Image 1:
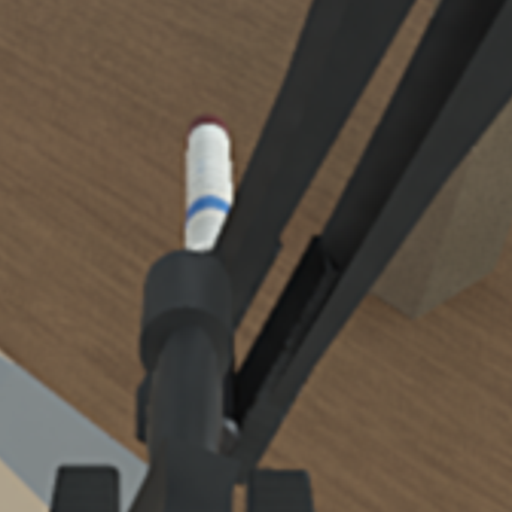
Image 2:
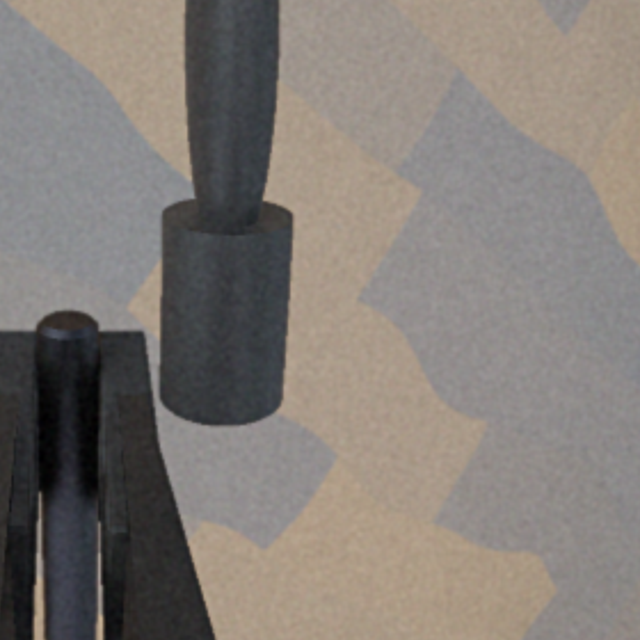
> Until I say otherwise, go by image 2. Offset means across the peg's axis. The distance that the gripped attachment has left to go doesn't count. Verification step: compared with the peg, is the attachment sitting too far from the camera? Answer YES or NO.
NO
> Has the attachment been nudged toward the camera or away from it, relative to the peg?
Toward it
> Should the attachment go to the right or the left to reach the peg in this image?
The left
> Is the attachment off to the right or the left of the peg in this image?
The right
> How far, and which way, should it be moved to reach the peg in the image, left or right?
16 mm left
